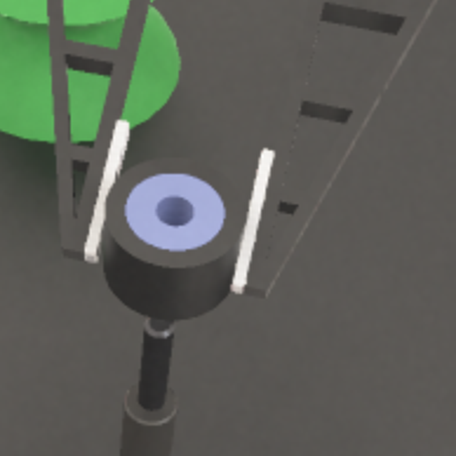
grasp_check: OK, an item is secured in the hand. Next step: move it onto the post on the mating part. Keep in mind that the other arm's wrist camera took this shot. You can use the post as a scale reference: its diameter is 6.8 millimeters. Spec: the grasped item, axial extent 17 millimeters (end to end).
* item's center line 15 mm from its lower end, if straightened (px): (175, 214)

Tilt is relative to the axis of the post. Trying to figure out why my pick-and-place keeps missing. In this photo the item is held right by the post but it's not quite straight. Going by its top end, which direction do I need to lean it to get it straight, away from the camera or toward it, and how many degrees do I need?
Away from the camera, 3°

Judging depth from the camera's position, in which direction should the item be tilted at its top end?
Away from the camera's position
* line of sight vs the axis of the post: 39°
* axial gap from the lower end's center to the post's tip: 28.0 mm
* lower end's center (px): (169, 268)
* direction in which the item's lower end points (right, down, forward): [-0.04, 0.45, 0.89]

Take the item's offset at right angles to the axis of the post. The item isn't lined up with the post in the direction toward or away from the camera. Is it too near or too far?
Too near
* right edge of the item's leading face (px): (235, 275)
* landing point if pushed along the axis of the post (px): (159, 354)
